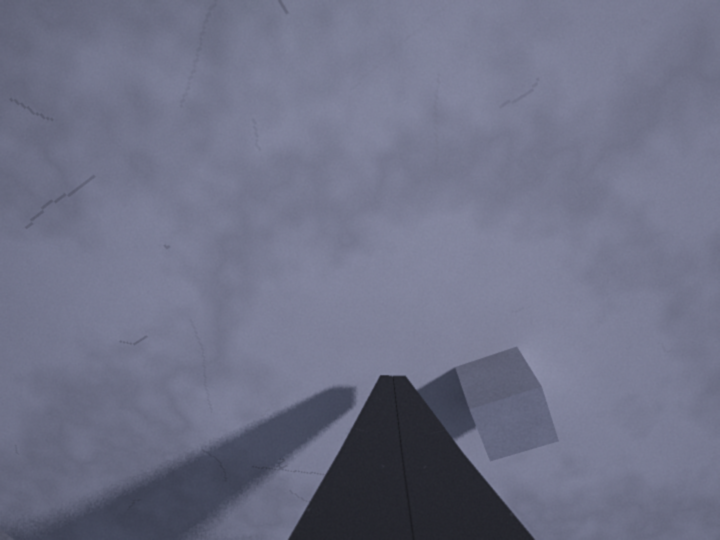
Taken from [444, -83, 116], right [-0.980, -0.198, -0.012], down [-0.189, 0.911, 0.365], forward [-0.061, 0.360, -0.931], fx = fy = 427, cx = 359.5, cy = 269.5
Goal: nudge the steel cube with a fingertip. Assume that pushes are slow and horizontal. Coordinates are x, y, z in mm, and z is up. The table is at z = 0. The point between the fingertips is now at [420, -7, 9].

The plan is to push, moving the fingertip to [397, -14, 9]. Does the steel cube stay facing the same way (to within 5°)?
No.
